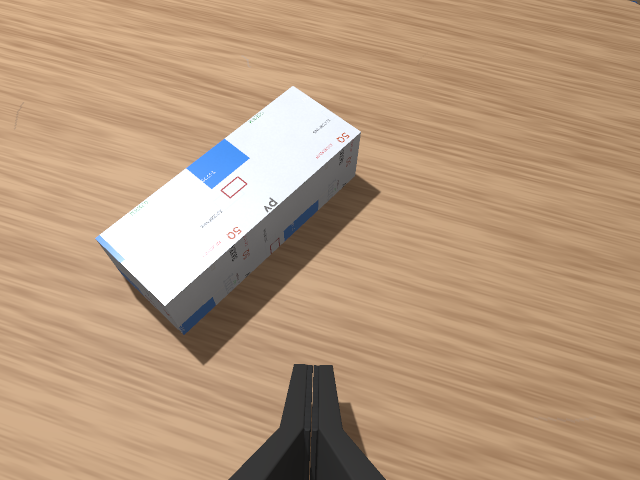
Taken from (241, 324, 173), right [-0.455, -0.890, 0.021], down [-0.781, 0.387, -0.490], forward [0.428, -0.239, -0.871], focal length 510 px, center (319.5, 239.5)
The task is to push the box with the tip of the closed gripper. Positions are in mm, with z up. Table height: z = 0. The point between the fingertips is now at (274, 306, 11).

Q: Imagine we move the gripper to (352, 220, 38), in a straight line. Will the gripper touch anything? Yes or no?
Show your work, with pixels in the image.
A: Path of the gripper's tip: (312, 391) to (426, 78)
Height above the table: 11 mm to 38 mm
Nothing is in the way.
Answer: No

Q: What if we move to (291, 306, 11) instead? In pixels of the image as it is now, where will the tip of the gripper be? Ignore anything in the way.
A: (289, 344)

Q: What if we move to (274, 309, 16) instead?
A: (304, 391)

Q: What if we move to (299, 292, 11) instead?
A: (315, 304)
